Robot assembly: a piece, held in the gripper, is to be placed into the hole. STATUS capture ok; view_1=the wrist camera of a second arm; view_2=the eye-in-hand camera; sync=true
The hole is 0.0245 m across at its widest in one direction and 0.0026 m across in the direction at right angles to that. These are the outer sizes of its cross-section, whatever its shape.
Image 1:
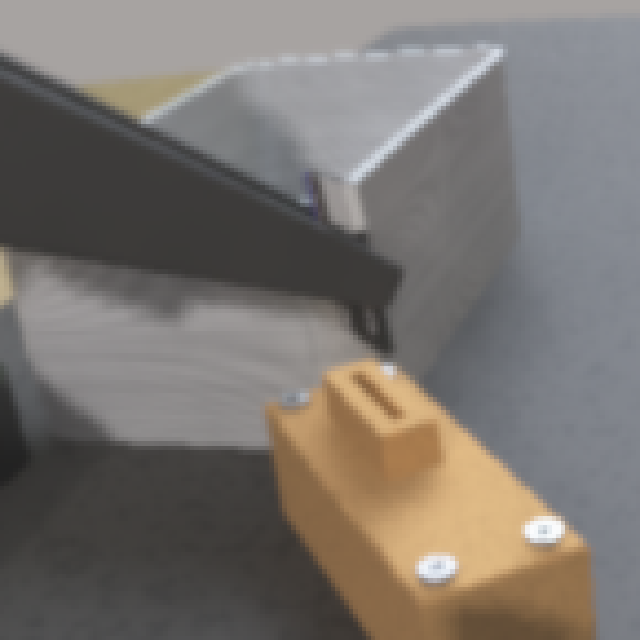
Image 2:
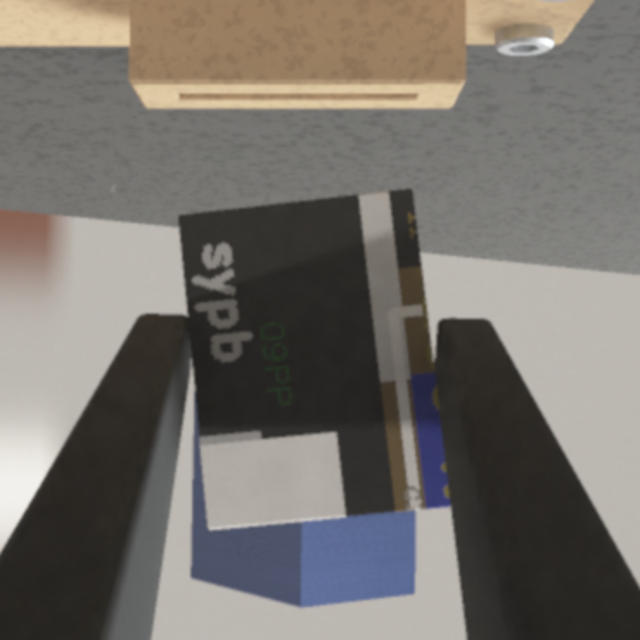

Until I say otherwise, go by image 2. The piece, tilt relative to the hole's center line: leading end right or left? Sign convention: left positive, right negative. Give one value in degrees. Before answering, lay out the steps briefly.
Leading end at (294, 203)
30 mm back along its center line: (326, 497)
If it were straight, that would be at (290, 497)
The difference has a component of 36.3 px right
At about 10.0 px/mm, that's 36.3 / 10.0 = 3.6 mm
Its tail end leans asin(3.6 / 30) = 7° that way, so its leading end points left
=> 7
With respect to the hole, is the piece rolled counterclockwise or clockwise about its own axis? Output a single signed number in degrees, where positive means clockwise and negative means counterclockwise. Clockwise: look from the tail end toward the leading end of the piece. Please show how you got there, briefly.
Across its leading end, its midline runs from (178, 216) to (411, 189)
Matched to the hole, that would run from (178, 216) to (411, 189)
So it's rolled about 0°
=> 0
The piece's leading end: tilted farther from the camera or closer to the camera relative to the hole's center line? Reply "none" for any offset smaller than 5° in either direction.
none
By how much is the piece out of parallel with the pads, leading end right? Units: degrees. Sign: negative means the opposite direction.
-7
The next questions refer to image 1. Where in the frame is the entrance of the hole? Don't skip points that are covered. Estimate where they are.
(376, 394)
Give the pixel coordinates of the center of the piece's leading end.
(368, 341)
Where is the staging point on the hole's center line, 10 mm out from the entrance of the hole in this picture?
(369, 346)
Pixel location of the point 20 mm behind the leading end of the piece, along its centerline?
(343, 239)
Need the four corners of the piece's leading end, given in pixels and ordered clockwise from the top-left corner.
(343, 330), (353, 326), (395, 353), (385, 357)
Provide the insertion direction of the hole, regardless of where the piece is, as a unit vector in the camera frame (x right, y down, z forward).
[0.13, 0.86, 0.49]
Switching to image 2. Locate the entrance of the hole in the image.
(295, 96)
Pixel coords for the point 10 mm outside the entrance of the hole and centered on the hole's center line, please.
(294, 193)
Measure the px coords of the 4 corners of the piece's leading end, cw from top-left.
(177, 214), (412, 187), (410, 191), (179, 218)
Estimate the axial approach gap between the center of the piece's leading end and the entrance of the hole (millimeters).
11.1
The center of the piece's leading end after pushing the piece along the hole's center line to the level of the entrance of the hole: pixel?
(295, 96)
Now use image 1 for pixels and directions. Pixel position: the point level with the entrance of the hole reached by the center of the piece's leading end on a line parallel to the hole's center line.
(376, 394)
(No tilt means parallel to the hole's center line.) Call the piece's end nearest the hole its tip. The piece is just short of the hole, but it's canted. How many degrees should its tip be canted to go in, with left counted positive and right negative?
+5°
